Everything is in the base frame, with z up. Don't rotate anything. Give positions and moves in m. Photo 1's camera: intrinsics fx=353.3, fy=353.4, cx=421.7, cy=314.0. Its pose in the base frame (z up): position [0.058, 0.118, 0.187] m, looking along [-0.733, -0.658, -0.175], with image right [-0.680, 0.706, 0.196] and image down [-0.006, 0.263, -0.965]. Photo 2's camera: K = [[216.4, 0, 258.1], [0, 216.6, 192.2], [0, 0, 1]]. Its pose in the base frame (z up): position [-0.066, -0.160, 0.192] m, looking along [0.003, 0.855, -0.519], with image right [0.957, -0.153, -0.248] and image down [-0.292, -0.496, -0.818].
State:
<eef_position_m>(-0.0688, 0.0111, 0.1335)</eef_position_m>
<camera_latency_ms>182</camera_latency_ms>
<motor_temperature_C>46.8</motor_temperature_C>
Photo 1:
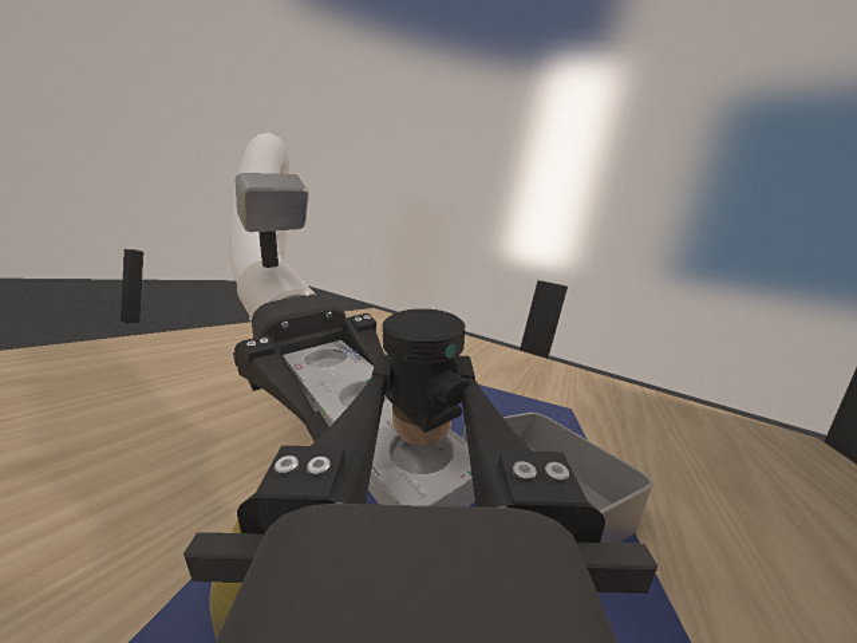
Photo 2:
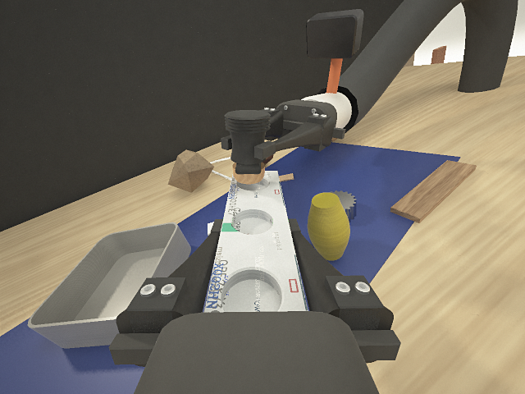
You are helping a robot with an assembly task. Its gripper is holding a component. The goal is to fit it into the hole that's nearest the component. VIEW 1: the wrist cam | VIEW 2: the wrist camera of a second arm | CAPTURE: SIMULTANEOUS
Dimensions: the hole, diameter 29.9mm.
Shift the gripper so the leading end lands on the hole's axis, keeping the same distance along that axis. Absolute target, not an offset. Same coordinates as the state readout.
(-0.0646, 0.0156, 0.1324)
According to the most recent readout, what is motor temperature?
46.8 C
